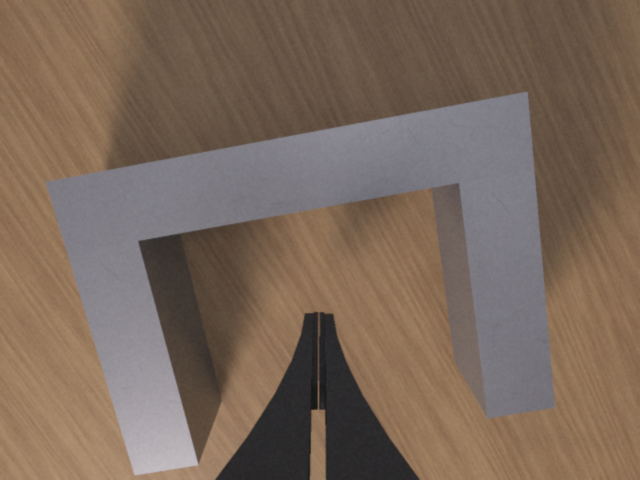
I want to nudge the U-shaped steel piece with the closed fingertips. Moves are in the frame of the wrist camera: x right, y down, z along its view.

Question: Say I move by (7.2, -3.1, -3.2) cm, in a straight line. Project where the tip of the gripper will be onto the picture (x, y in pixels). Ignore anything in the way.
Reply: (617, 217)

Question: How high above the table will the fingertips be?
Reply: 3.7 cm

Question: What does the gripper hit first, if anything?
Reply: The U-shaped steel piece
